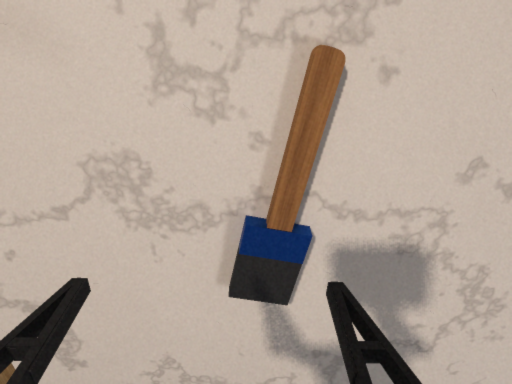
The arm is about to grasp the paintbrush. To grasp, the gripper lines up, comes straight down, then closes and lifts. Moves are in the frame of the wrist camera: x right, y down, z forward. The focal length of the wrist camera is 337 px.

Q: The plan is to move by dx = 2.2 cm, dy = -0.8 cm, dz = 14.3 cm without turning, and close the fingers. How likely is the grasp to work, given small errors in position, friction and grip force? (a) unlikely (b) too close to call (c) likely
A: c

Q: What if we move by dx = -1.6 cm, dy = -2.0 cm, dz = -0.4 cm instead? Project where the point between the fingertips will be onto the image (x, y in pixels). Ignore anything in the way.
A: (150, 217)
